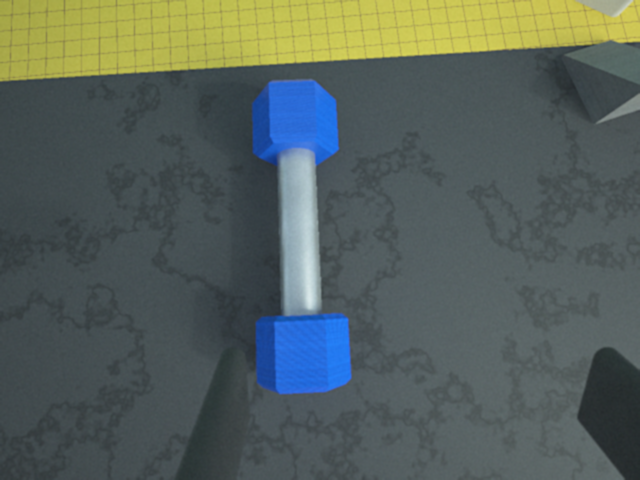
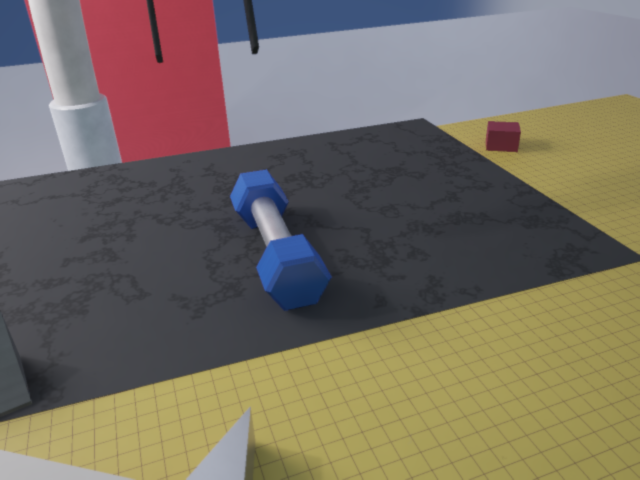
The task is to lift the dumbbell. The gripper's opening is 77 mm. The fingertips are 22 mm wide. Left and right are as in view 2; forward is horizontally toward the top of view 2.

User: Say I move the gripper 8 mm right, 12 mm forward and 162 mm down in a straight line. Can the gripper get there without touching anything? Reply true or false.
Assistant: false
